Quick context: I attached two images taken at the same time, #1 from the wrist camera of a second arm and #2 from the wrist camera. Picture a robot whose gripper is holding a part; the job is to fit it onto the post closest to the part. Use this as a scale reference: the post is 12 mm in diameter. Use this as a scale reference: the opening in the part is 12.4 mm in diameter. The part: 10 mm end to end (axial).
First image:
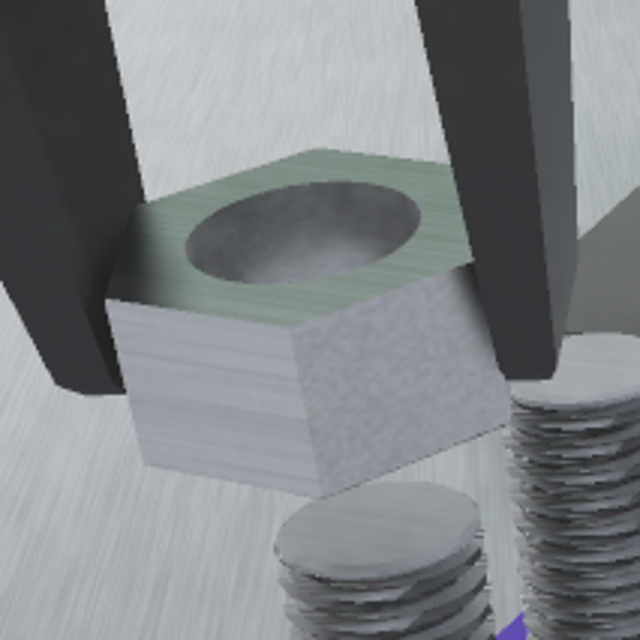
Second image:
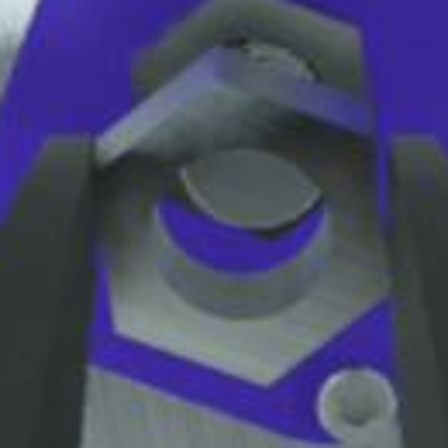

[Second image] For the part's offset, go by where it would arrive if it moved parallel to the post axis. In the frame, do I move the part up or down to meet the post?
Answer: up

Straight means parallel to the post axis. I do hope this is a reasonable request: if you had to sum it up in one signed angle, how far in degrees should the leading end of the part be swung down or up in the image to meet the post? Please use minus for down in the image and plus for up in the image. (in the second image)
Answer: -7°
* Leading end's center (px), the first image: [334, 396]
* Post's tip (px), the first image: [378, 521]
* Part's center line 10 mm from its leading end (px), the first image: [304, 234]
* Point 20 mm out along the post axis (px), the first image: [331, 187]
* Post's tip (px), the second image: [255, 153]
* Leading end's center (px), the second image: [241, 192]
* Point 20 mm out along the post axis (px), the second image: [256, 200]
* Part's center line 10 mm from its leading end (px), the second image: [241, 234]
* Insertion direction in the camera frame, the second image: [0.00, -0.18, 0.98]
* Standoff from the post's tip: 8.4 mm
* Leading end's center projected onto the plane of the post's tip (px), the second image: [241, 173]
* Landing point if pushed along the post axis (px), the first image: [354, 533]

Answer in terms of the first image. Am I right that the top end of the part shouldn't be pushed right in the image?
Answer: No
